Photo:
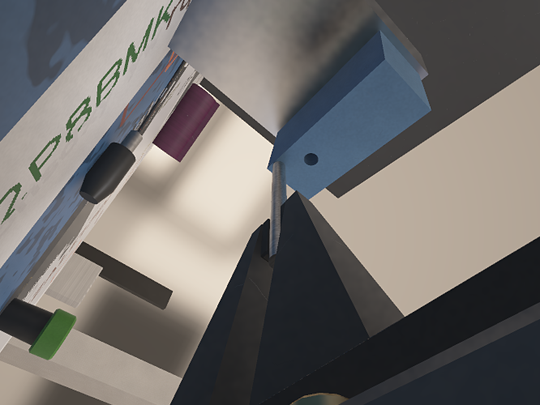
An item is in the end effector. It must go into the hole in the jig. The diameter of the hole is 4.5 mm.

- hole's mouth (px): (311, 159)
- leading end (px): (279, 167)
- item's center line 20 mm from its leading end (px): (279, 195)
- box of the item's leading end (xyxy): [272, 161, 285, 173]
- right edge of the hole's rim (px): (318, 160)
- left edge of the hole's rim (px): (303, 158)
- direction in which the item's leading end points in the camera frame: [0.07, -0.55, 0.83]
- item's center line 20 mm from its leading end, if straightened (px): (268, 208)
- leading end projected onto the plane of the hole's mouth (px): (279, 166)
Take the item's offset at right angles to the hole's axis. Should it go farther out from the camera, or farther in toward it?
Farther in toward the camera, 4.6 mm.
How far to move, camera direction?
4.6 mm toward the camera.
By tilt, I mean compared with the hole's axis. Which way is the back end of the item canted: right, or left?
It's canted right.
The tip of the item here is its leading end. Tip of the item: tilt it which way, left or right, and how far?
6° to the right
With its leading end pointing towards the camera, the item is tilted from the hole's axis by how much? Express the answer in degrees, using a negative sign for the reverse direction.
-14
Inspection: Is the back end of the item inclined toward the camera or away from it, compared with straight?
The back end is inclined 14° toward the camera.
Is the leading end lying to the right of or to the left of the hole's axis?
left
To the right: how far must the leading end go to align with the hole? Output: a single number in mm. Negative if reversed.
9.4
